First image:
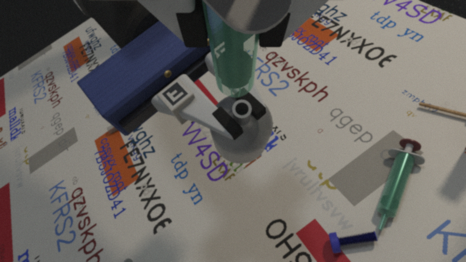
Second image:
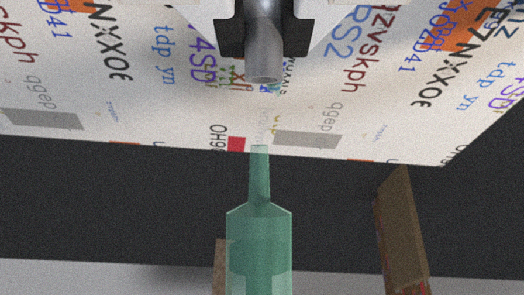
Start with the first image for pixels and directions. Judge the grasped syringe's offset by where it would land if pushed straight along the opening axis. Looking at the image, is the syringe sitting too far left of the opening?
Yes

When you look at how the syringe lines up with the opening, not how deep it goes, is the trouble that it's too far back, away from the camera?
Yes

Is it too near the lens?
No

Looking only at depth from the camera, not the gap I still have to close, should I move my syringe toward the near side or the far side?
Toward the near side.
